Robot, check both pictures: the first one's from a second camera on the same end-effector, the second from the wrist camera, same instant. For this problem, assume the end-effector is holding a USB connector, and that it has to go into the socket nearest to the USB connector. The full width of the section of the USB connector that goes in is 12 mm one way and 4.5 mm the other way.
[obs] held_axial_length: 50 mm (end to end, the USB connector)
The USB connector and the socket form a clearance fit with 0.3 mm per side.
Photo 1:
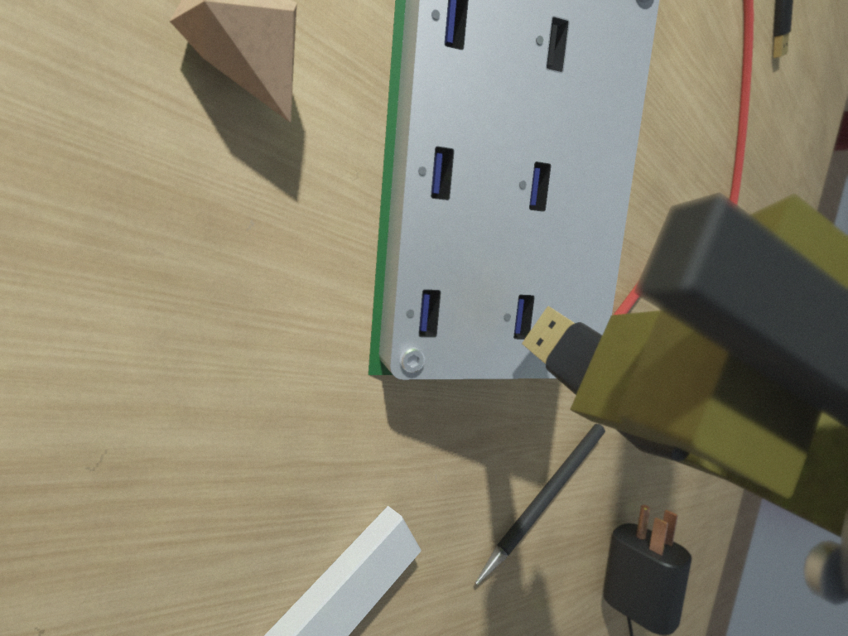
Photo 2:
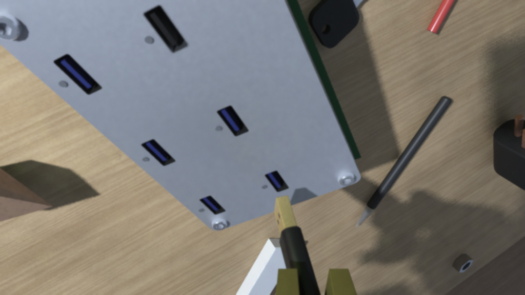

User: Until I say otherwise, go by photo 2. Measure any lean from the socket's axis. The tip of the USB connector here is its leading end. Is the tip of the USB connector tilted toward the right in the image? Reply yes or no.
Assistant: no
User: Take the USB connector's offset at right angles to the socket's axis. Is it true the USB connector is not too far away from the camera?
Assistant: No
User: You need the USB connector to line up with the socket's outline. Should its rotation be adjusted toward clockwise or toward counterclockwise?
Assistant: It should be adjusted toward counterclockwise.
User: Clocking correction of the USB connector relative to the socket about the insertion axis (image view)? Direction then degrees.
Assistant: CCW 25.2 deg
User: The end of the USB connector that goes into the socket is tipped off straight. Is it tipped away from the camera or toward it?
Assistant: toward
